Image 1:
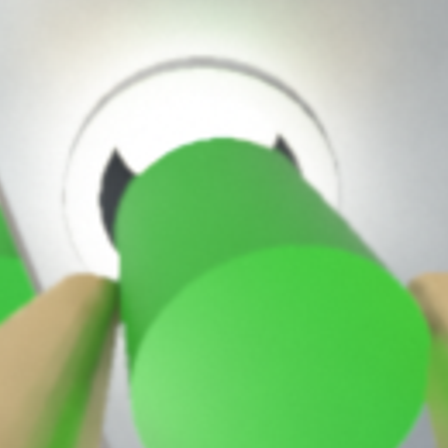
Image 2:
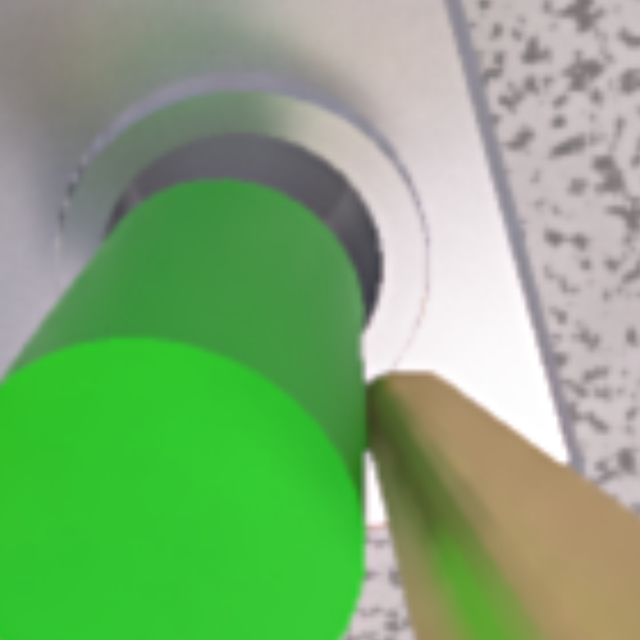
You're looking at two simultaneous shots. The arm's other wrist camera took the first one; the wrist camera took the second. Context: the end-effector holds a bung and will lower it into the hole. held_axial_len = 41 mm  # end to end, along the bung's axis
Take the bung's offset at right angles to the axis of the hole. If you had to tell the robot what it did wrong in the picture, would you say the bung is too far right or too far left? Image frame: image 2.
I'd say it's too far left.
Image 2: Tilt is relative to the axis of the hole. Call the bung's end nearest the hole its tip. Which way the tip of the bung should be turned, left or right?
It should be turned to the left.
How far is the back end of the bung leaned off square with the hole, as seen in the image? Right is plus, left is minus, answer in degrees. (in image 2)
-7.2°
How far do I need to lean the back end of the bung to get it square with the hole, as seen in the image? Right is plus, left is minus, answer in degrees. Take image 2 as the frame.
7.2°
